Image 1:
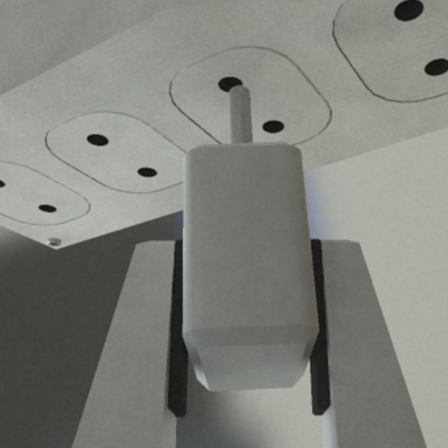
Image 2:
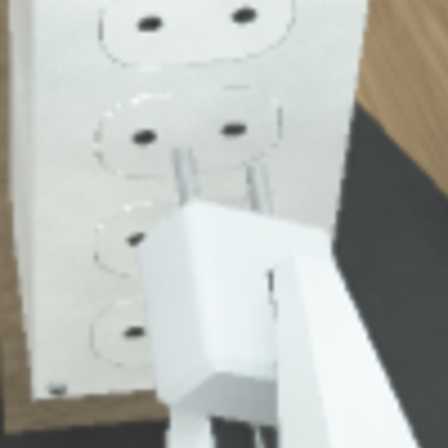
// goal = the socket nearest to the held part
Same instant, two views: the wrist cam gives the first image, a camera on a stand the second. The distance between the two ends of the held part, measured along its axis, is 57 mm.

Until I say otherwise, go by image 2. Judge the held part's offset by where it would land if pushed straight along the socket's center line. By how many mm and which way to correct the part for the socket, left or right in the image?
5.4 mm left

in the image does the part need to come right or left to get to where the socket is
left

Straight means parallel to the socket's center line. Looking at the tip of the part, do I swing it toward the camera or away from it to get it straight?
Away

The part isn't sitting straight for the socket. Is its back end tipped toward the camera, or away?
Away

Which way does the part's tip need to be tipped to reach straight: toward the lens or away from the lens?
Away from the lens, by 3°.

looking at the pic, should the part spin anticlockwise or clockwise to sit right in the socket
anticlockwise

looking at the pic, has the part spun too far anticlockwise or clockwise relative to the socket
clockwise
